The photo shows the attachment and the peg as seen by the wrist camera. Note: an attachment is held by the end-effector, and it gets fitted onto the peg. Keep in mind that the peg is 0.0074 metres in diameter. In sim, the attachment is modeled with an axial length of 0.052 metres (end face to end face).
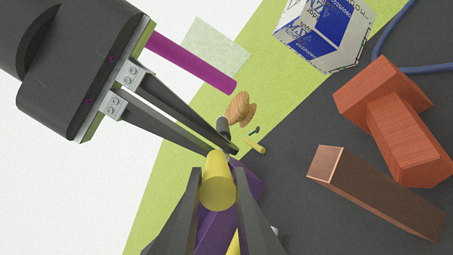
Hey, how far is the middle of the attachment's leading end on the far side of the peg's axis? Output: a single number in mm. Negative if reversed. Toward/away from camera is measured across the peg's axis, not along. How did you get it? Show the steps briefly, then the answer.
Leading end at (216, 158), peg at (224, 158)
Gap along the axis ≈ 1.9 mm
Pushed straight on, it lands at (216, 157)
Its miss has a component of 0.7 px towards the camera
Scale that way ≈ 1.33 px/mm
Offset = 0.7 / 1.33 = 0.5 mm
=> -0.5

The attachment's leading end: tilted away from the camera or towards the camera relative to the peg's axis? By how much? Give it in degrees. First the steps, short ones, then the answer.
If it were straight, the attachment would be seen about 18° from end-on
It's seen about 21° from end-on
Its rear end leans 21 - 18 = 3° away from the camera, so its leading end points towards the camera
=> 3° towards

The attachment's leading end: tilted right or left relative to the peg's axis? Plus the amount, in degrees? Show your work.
Leading end at (216, 158)
50 mm back along its center line: (217, 192)
If it were straight, that would be at (215, 188)
The difference has a component of 2.2 px right
At about 1.92 px/mm, that's 2.2 / 1.92 = 1.1 mm
Its rear end leans asin(1.1 / 50) = 1° that way, so its leading end points left
=> 1° left

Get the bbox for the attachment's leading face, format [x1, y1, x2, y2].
[206, 149, 226, 167]

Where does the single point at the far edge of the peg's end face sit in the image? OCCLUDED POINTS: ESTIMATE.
(224, 163)

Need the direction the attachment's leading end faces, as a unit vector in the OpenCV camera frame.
[-0.05, -0.23, 0.97]

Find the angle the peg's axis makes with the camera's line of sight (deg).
18
